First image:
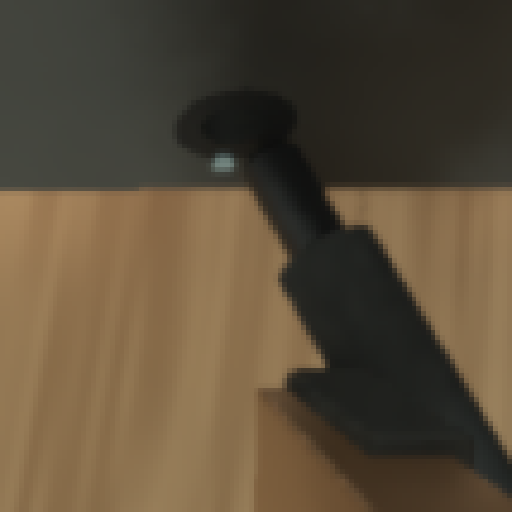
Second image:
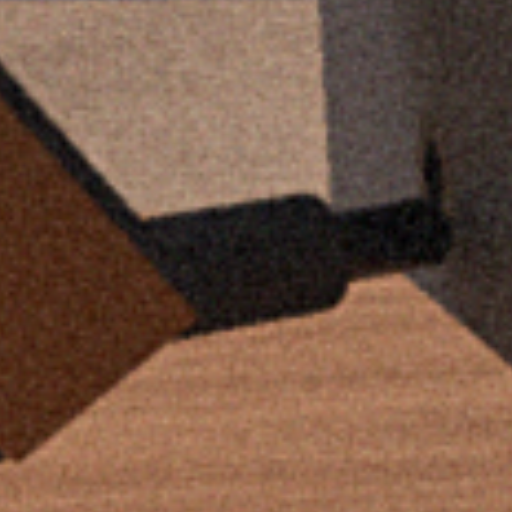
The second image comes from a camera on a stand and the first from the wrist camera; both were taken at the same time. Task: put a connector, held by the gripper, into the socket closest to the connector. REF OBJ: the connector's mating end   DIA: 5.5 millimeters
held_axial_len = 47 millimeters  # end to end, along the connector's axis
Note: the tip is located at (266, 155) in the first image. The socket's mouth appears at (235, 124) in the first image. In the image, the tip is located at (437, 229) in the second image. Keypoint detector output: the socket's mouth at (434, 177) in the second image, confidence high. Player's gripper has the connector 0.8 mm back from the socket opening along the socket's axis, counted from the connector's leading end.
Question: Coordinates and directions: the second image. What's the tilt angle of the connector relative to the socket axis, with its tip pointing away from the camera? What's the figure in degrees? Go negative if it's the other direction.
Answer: 21
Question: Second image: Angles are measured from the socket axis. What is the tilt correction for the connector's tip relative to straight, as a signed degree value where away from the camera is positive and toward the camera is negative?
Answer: -21°
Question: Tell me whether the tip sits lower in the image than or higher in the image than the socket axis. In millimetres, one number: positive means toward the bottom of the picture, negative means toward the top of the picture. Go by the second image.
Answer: 4
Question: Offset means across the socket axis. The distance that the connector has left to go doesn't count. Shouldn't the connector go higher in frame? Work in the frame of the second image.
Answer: Yes
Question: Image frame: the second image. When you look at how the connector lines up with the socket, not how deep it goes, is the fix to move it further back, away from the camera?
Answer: Yes
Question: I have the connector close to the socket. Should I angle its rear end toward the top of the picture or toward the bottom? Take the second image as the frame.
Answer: Top
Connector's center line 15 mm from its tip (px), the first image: (348, 295)
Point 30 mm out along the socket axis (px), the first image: (273, 447)
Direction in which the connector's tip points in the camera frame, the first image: [-0.39, -0.83, 0.40]
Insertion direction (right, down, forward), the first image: [-0.03, -0.89, 0.45]
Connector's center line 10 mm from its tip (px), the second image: (326, 250)
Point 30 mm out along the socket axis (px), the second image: (24, 207)
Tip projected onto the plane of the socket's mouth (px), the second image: (448, 229)
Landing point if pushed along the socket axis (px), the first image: (265, 147)
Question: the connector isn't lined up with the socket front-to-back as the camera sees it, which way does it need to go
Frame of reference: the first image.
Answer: forward, toward the camera
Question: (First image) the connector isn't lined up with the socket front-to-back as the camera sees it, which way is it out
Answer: back, away from the camera
